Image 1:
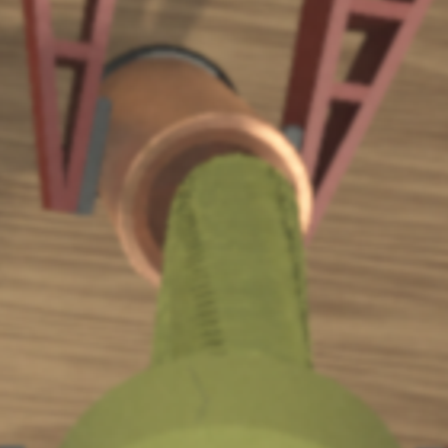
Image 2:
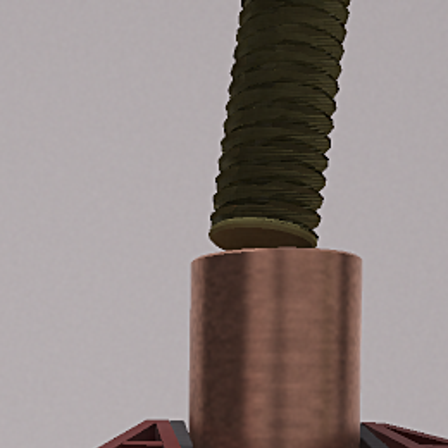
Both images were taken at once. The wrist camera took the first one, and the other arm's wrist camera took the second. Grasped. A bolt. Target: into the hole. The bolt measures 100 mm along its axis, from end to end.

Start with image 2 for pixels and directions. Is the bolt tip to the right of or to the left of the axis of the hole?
left
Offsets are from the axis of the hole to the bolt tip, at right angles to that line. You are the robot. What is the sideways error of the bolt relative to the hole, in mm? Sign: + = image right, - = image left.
-1.9 mm
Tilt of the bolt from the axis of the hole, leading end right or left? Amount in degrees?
7° left
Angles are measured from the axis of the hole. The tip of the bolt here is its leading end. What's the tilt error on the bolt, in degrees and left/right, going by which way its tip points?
7° left
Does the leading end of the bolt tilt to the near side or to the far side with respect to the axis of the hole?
near side
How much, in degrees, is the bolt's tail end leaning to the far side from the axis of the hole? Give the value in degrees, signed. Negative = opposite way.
9
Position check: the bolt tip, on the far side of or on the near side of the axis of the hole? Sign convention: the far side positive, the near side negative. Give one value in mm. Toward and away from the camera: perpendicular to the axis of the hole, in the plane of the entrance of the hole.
-0.6
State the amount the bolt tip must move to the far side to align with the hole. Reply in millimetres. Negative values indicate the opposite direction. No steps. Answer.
0.6
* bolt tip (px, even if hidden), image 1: (234, 215)
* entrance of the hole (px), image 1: (215, 211)
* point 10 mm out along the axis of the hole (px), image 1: (228, 227)
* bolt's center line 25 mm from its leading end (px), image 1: (232, 282)
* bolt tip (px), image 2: (261, 244)
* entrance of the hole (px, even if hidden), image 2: (275, 260)
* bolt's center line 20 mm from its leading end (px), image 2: (280, 111)
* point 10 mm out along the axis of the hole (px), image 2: (276, 190)
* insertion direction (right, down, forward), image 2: [-0.01, 1.00, 0.02]
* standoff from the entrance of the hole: 2.3 mm
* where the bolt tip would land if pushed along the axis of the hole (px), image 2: (261, 260)
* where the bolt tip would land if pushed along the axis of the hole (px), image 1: (231, 211)
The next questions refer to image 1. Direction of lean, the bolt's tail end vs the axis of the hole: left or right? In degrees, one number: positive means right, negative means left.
-9
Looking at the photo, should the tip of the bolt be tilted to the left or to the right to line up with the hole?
To the left.
